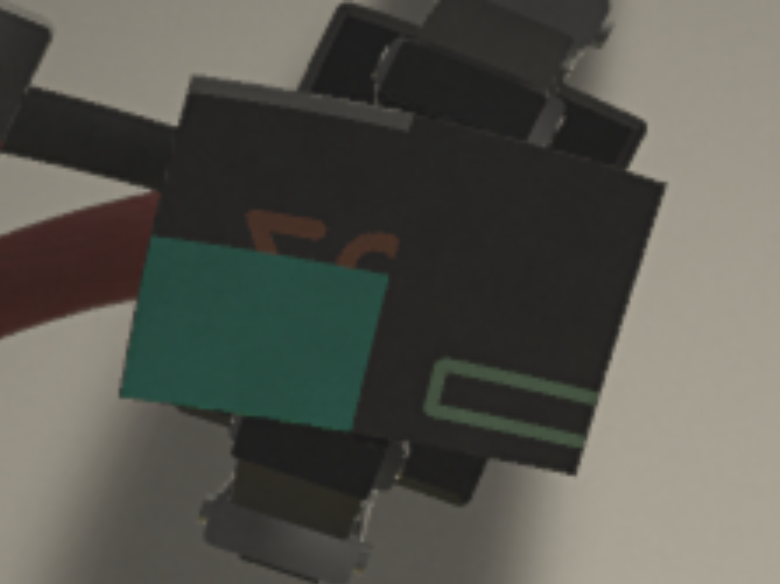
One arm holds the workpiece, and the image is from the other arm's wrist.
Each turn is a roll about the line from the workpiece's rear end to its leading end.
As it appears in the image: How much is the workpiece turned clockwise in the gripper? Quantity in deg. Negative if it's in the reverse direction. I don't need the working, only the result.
-8
